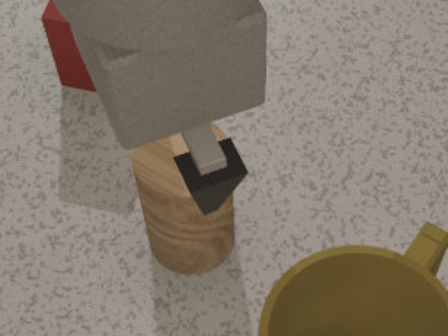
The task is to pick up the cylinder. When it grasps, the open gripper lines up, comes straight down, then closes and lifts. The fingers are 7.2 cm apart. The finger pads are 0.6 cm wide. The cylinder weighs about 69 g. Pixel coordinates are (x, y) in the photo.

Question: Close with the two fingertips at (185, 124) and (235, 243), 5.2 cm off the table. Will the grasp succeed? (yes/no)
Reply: yes
